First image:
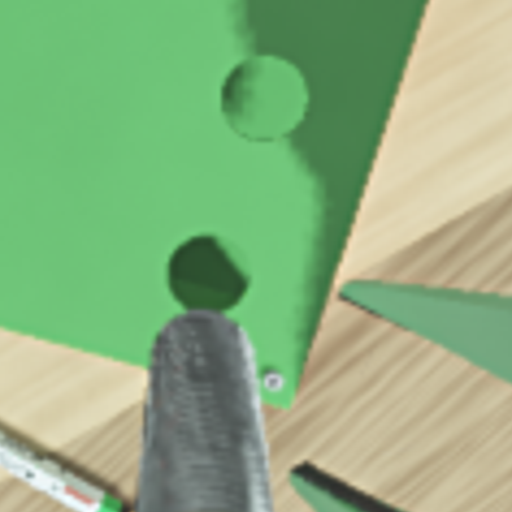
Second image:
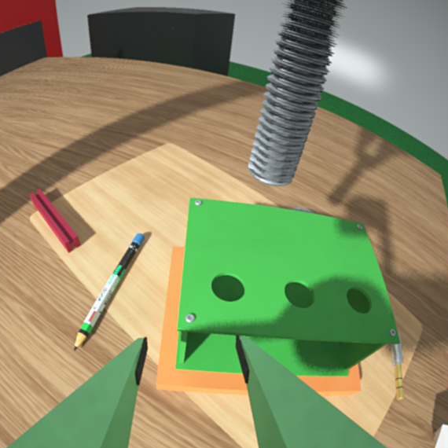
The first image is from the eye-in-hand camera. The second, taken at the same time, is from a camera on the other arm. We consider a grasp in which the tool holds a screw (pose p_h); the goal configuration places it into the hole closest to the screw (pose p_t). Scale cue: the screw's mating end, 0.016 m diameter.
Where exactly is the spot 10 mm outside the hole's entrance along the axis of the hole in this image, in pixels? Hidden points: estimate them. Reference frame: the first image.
(209, 288)
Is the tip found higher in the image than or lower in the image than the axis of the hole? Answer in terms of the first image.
higher
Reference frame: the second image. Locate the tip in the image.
(270, 173)
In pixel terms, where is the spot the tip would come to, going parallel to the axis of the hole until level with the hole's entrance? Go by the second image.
(236, 282)
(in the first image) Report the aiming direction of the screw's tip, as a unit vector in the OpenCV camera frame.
[0.02, -0.36, 0.93]
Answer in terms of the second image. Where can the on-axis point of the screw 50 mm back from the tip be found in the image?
(309, 26)
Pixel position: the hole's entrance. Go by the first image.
(208, 275)
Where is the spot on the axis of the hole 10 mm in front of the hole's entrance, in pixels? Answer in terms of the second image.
(232, 274)
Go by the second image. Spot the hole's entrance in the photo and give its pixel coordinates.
(228, 286)
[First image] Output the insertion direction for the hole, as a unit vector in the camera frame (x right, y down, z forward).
[0.02, -0.37, 0.93]
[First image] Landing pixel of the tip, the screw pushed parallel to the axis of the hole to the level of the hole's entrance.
(199, 252)
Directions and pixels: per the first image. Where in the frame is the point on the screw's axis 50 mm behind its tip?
(204, 486)
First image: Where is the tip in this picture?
(201, 355)
